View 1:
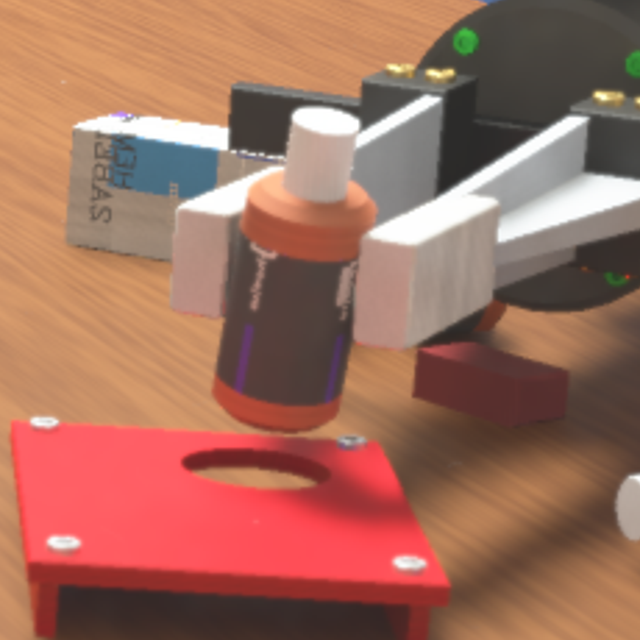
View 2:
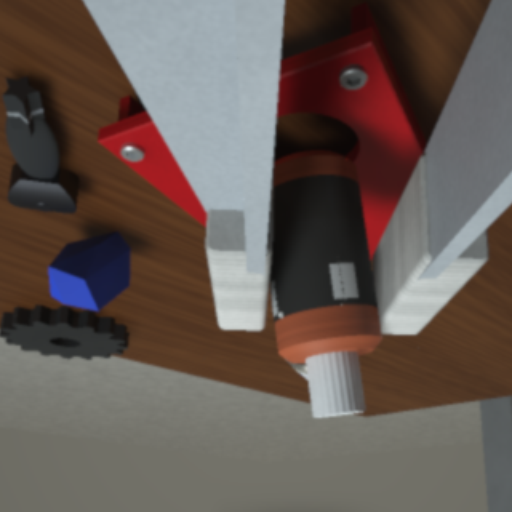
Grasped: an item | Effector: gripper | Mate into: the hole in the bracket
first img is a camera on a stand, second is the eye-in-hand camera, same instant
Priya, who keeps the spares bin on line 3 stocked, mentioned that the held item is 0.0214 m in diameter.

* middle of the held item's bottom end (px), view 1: (273, 410)
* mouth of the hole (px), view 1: (255, 467)
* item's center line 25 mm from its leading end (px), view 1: (298, 274)
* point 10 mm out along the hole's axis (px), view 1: (260, 409)
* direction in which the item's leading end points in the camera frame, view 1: [-0.10, 0.89, 0.45]
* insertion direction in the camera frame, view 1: [-0.05, 0.96, 0.27]
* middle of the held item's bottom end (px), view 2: (305, 170)
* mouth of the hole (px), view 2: (303, 150)
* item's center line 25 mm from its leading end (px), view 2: (321, 284)
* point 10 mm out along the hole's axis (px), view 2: (303, 189)
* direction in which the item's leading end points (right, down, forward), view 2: [-0.12, -0.98, 0.12]
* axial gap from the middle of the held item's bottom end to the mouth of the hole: 9 mm
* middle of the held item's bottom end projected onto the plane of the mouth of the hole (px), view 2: (305, 134)
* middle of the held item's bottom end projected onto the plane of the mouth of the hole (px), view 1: (268, 461)

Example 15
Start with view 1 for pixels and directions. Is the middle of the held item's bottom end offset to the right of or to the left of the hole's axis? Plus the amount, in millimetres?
2 mm right

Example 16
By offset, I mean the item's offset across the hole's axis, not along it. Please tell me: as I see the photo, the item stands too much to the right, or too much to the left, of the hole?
Too much to the right

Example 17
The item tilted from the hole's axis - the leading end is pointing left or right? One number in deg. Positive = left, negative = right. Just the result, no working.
5

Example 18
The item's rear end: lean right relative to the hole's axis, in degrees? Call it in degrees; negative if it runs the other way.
5

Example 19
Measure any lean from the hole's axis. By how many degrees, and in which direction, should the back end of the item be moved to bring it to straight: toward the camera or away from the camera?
11°, away from the camera

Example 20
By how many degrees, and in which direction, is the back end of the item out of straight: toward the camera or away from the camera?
11°, toward the camera

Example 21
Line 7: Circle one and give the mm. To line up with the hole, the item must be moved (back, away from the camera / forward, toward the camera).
Forward, toward the camera, 5 mm

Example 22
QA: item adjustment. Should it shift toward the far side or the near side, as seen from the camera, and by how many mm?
Near side, 5 mm
